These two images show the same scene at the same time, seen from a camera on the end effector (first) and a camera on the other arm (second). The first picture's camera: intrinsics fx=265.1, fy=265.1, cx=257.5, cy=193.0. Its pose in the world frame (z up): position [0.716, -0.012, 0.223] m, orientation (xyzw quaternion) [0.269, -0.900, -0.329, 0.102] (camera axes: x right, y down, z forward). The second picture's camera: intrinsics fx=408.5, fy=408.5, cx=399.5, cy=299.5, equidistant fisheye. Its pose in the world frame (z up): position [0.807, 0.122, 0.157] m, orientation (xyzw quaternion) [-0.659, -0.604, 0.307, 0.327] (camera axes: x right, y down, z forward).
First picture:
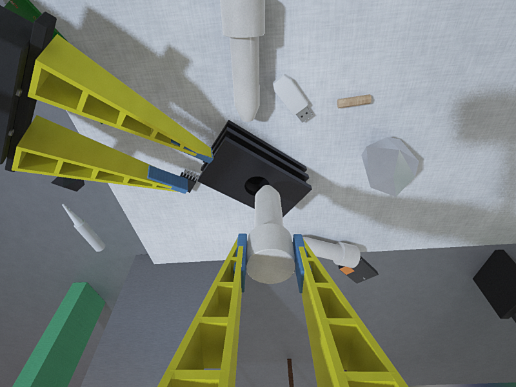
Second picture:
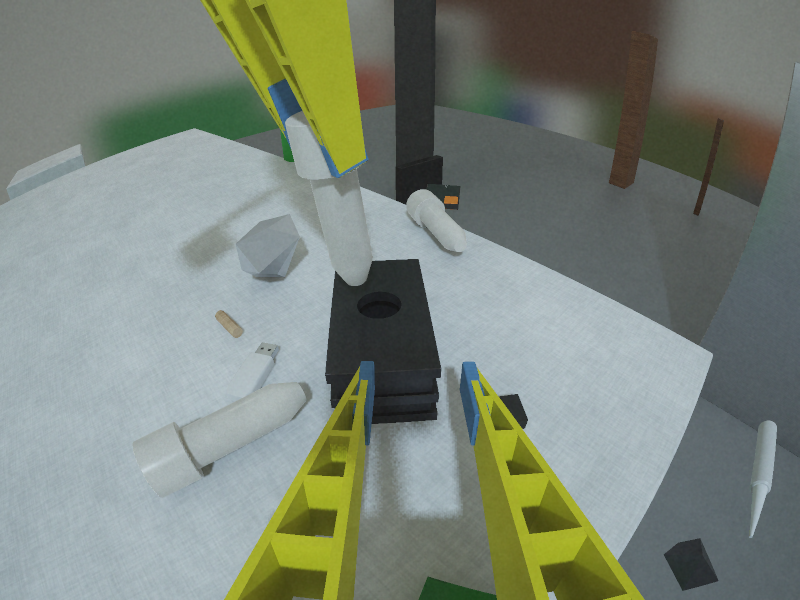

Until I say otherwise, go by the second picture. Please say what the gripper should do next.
Tilt the held cylinder's tail end 6 degrees right and 5 degrees away from the camera, pivoting on its leading end. Move the held cylinder 11.6 mm right and 3.7 mm towards the camera. Then push it straight in.
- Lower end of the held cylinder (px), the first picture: [267, 190]
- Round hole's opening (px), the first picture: [257, 186]
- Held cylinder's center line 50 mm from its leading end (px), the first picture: [268, 224]
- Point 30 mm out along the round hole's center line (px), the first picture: [257, 207]
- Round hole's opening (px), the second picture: [379, 304]
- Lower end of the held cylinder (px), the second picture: [356, 279]
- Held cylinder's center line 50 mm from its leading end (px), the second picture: [338, 198]
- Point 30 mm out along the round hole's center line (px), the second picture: [376, 258]
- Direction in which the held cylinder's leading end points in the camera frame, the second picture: [0.11, 0.74, 0.67]
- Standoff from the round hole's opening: 15.5 mm
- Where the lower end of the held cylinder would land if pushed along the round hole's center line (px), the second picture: [358, 302]
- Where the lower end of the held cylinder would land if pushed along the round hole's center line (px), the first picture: [266, 180]
